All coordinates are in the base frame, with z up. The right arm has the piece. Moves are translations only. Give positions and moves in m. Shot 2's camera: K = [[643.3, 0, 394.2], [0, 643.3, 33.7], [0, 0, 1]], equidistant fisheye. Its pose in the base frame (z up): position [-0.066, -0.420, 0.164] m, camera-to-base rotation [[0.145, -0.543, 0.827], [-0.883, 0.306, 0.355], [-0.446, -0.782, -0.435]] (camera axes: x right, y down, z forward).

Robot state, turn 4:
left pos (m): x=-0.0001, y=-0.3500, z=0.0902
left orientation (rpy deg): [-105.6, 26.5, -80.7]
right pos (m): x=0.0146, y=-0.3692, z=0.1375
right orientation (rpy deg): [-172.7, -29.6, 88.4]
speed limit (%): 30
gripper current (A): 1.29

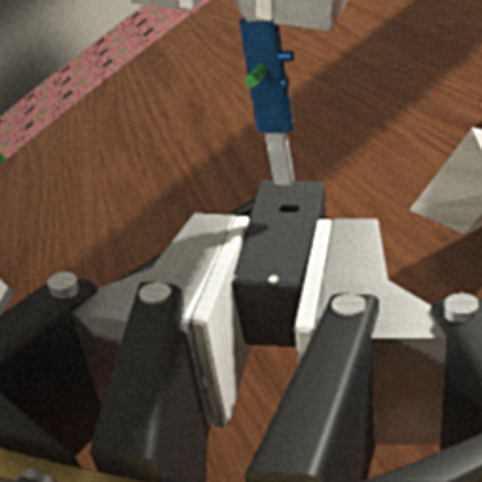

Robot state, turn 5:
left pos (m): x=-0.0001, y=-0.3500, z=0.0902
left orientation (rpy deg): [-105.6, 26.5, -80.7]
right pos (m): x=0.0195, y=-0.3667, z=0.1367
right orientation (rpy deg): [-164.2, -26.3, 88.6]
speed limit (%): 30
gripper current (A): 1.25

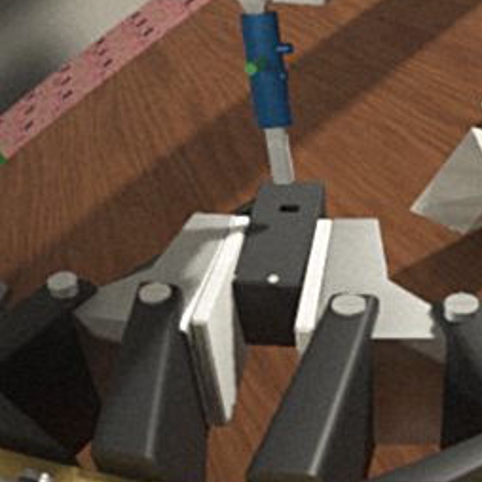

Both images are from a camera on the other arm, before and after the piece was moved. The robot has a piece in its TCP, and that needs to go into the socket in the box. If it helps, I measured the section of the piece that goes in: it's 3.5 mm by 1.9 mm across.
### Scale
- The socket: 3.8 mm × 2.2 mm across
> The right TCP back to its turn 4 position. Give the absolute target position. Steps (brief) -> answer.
Now at x=0.0195, y=-0.3667, z=0.1367
Move by x=-0.0049, y=-0.0025, z=0.0008
x: 0.0195 - 0.0049 = 0.0146
y: -0.3667 - 0.0025 = -0.3692
z: 0.1367 + 0.0008 = 0.1375
Answer: x=0.0146, y=-0.3692, z=0.1375
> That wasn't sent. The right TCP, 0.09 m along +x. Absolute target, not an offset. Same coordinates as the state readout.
x=0.1095, y=-0.3667, z=0.1367
